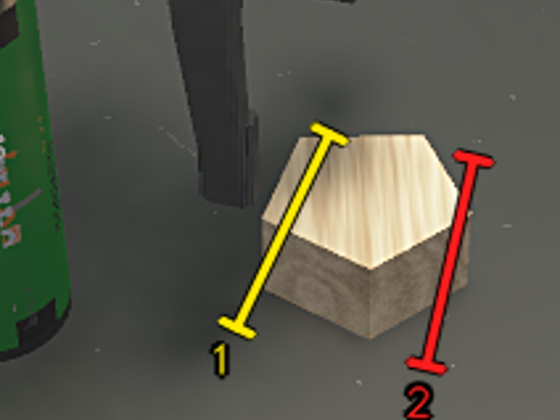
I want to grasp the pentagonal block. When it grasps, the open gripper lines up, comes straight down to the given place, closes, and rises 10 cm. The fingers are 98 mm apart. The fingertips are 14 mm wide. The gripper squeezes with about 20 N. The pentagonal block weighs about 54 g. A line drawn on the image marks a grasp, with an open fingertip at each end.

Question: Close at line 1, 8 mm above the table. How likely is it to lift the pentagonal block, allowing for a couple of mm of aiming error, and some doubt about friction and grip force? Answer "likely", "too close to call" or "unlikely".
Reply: likely
